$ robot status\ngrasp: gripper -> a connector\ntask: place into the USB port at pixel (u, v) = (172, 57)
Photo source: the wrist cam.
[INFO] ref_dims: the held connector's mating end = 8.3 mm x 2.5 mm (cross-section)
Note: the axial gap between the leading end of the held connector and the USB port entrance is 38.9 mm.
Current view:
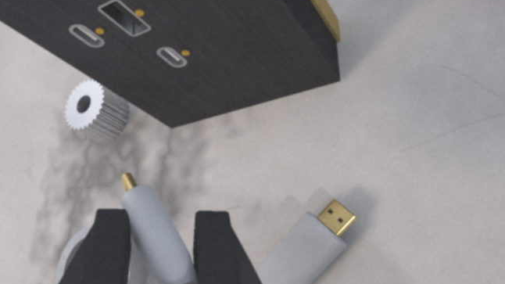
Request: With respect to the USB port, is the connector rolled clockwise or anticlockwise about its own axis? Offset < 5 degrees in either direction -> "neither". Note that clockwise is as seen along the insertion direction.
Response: Clockwise
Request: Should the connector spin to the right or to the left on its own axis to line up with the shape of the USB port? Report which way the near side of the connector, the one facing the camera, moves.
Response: Left
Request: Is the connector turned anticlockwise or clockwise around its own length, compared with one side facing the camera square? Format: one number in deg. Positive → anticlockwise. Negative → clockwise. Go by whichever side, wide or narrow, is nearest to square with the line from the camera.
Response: -11
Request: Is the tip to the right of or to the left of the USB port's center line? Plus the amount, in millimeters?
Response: Left, 10.2 mm
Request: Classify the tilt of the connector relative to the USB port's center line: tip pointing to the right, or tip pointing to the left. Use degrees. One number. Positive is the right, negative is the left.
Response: -23
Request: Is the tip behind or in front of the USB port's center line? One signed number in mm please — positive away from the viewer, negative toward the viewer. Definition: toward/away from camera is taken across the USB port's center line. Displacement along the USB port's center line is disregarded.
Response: -7.0
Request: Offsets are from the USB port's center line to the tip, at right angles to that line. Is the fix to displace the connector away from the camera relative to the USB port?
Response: Yes
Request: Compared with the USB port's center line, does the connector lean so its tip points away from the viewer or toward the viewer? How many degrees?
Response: Away, 25 degrees
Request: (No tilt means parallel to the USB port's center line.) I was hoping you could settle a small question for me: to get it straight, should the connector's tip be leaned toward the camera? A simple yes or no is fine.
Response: Yes
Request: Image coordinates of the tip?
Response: (127, 183)
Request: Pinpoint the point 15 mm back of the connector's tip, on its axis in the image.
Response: (152, 230)
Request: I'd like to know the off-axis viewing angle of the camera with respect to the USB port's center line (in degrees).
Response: 57 degrees
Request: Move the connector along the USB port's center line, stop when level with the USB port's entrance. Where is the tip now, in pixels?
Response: (133, 40)
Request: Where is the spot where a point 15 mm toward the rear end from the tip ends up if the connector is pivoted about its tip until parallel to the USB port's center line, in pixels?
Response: (125, 246)
